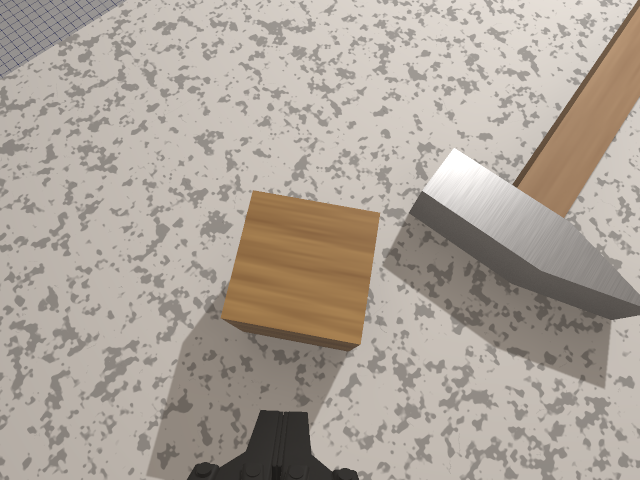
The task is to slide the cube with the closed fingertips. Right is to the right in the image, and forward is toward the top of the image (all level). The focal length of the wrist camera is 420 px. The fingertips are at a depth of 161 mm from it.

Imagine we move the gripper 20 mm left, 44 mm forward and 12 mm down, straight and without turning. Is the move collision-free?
No.

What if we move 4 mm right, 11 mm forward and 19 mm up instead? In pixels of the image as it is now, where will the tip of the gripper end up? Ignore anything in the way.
(292, 401)
